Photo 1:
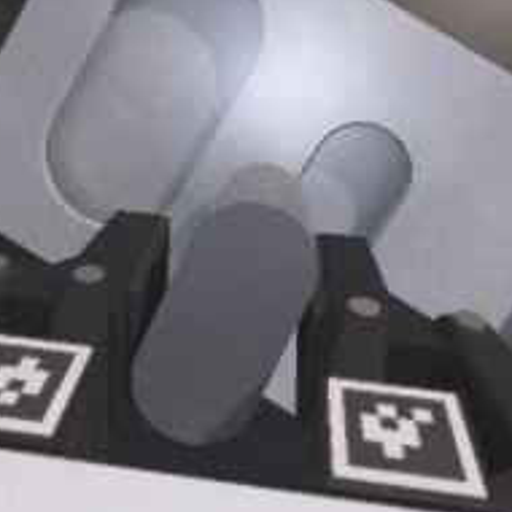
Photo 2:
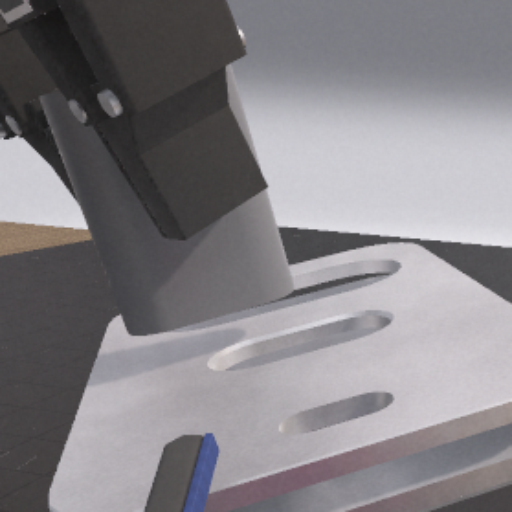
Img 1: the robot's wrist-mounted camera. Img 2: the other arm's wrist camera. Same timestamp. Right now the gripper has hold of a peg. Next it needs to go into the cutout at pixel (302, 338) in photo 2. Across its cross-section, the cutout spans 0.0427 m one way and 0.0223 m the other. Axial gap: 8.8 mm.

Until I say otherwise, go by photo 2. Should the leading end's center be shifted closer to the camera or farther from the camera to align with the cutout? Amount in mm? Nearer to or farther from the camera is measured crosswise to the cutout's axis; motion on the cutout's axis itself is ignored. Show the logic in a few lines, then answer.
Leading end at (213, 308), cutout at (302, 338)
Gap along the axis ≈ 8.8 mm
Pushed straight in, it lands at (224, 342)
Its miss has a component of 16.4 px farther from the camera
Scale that way ≈ 1.09 px/mm
Offset = 16.4 / 1.09 = 15.0 mm
Answer: closer, 15.0 mm
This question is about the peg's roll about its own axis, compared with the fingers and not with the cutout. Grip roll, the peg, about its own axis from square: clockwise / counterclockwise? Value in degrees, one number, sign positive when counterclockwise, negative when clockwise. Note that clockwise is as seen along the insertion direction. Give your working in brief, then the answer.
Across its leading end, its midline runs from (128, 332) to (293, 286)
Square in the fingers, that would run from (135, 337) to (283, 283)
So it's rolled about 20° clockwise
Answer: -20
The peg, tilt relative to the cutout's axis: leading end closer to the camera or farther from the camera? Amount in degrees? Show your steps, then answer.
If it were straight, the peg would be seen about 78° from end-on
It's seen about 78° from end-on
Its rear end leans 78 - 78 = 0°
Answer: 0 deg
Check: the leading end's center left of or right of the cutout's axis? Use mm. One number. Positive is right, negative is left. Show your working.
Leading end at (213, 308), cutout at (302, 338)
Gap along the axis ≈ 8.8 mm
Pushed straight in, it lands at (224, 342)
Its miss has a component of 75.4 px left
Scale that way ≈ 4.25 px/mm
Offset = 75.4 / 4.25 = 17.7 mm
Answer: -17.7
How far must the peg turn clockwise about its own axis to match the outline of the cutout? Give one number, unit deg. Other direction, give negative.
6
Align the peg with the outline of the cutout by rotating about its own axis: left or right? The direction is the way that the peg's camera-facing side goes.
left
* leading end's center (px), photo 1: (243, 245)
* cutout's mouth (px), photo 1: (337, 208)
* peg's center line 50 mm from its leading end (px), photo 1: (224, 319)
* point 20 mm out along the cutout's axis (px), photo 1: (345, 225)
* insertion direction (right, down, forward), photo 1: [0.10, -0.11, 0.99]
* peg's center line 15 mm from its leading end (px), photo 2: (193, 248)
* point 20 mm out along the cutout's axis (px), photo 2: (278, 256)
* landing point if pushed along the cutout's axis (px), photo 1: (245, 237)
